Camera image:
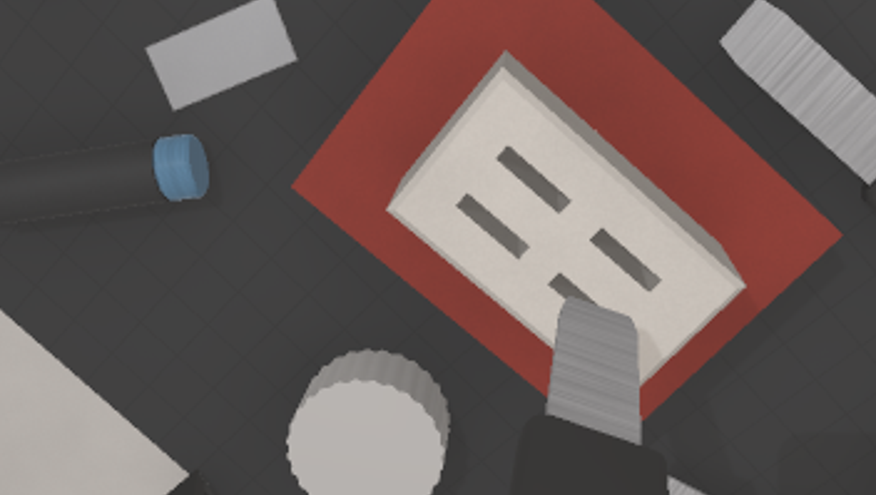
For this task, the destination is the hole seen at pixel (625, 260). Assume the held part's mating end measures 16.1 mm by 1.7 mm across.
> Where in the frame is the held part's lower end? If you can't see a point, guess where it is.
(598, 307)
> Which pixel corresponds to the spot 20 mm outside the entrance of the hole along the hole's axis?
(634, 288)
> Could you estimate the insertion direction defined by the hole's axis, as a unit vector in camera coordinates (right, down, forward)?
[0.12, -0.45, 0.88]
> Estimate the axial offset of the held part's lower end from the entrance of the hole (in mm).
17.2
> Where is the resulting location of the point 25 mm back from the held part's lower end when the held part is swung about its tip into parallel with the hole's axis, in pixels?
(607, 351)
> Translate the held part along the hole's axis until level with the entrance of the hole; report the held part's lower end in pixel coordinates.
(594, 282)
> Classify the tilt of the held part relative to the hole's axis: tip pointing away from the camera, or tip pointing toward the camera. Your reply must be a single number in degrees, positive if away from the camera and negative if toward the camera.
-3
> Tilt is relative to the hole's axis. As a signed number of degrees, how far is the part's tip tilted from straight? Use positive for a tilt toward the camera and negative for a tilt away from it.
+3°
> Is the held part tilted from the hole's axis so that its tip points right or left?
right
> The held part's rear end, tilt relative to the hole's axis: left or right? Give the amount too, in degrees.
5 degrees left
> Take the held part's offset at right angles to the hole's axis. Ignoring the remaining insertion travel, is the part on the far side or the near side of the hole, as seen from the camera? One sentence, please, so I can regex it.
It is on the far side.
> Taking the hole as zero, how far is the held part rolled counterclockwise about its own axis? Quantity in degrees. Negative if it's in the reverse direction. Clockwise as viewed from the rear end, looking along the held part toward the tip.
22
